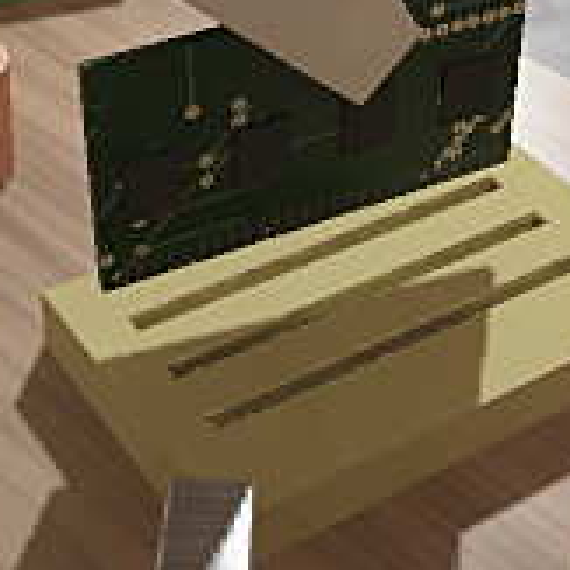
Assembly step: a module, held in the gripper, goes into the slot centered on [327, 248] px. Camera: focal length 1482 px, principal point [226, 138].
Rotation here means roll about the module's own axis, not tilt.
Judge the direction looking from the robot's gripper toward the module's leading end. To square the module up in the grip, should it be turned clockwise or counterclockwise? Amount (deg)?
counterclockwise, 7°
